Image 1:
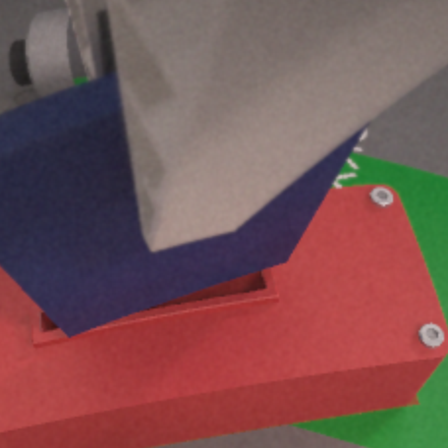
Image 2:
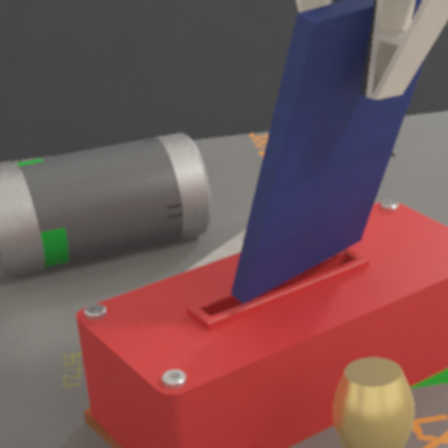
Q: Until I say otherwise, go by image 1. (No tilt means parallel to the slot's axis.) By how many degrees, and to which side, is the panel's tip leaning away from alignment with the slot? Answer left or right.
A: 3 degrees, left

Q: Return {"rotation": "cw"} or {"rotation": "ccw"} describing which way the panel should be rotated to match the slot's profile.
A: {"rotation": "cw"}

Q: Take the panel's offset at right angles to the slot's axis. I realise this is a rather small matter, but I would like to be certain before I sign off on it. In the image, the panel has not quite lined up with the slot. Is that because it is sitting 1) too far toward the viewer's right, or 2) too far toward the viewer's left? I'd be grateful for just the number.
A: 1

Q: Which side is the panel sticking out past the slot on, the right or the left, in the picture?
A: right

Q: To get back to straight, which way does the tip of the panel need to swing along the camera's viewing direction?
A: Toward the camera
